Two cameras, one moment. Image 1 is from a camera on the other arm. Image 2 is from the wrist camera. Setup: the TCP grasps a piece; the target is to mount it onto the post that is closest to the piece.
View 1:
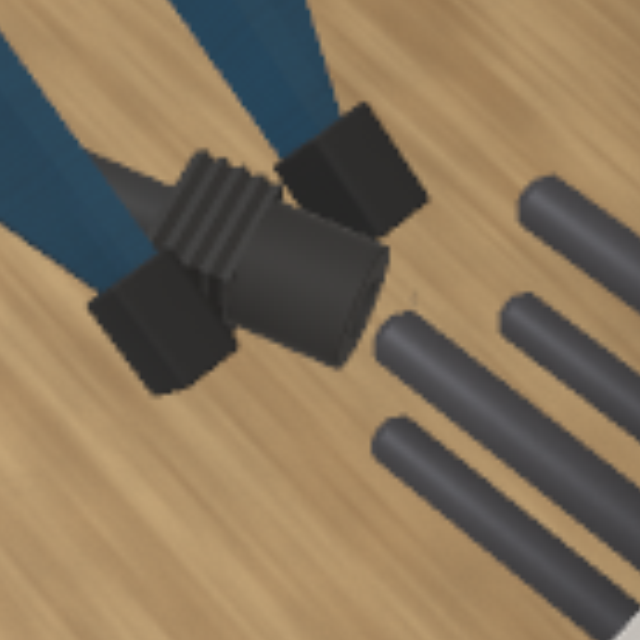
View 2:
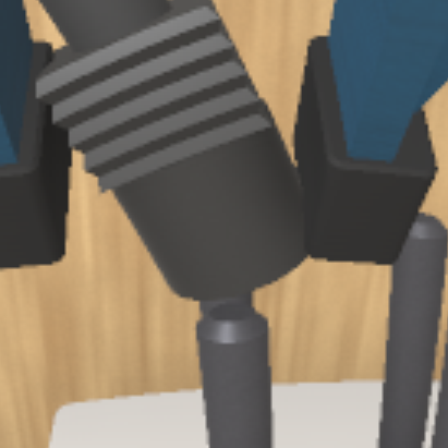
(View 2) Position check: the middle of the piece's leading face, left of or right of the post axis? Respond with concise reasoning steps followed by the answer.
Leading end at (242, 254), post at (231, 312)
Gap along the axis ≈ 6.2 mm
Pushed straight on, it lands at (245, 297)
Its miss has a component of 16.0 px right
Scale that way ≈ 8.08 px/mm
Offset = 16.0 / 8.08 = 2.0 mm
Answer: Right
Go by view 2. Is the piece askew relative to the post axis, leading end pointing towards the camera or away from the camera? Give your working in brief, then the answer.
If it were straight, the piece would be seen about 67° from end-on
It's seen about 63° from end-on
Its back end leans 67 - 63 = 4° towards the camera, so its leading end points away from the camera
Answer: Away
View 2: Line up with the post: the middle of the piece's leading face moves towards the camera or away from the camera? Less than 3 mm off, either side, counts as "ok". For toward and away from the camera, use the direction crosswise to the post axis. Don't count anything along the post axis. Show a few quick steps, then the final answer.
View 2: leading end at (242, 254), post at (231, 312)
View 1: leading end at (364, 309), post at (385, 328)
Let g be the gap along the axis, d the offset away from view 2's camera, and s the offset to the right in view 2
s ≈ 2.0 mm
In view 2 it looks 7.3 mm out along the axis: 0.88 g + 0.47 d - 0.01 s = 7.3
In view 1 it looks 4.3 mm out along the axis: 0.94 g - 0.31 d - 0.13 s = 4.3
Solving: g = 6.2 mm, d = 4.0 mm
Answer: Towards
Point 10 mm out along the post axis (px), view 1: (335, 288)
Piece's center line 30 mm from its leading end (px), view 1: (183, 231)
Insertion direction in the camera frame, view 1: [0.74, 0.63, -0.25]
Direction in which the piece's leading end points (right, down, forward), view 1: [0.91, 0.41, -0.08]
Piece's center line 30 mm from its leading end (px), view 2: (131, 44)
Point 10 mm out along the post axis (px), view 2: (224, 239)
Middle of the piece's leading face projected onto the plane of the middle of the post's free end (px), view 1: (394, 333)
